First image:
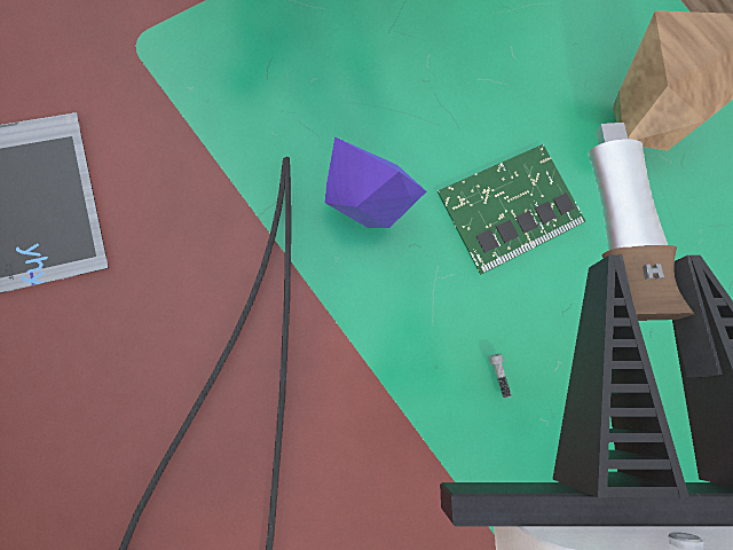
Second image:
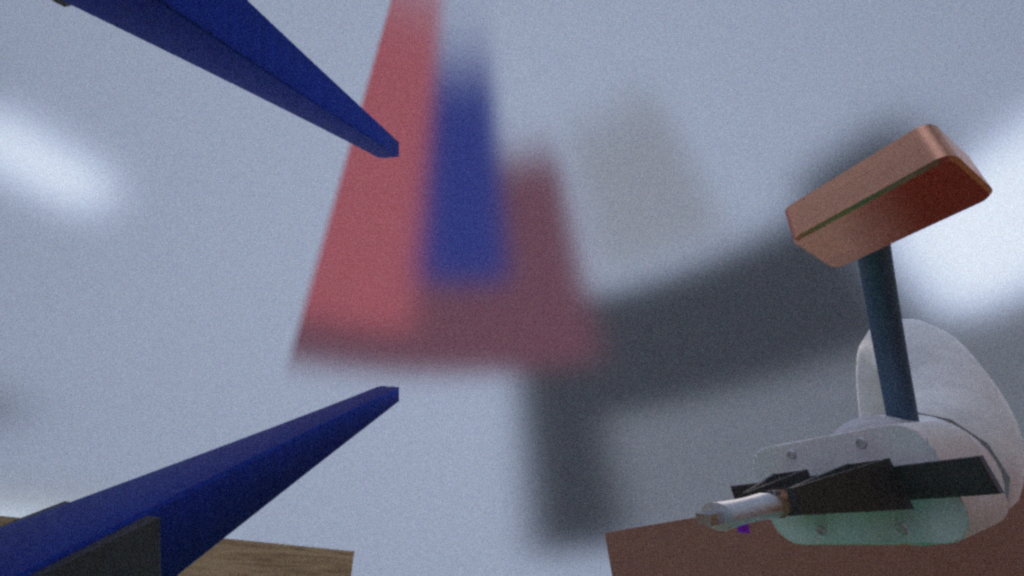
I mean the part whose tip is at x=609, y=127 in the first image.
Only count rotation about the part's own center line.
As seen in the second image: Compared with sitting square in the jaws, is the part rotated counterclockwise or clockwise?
Clockwise
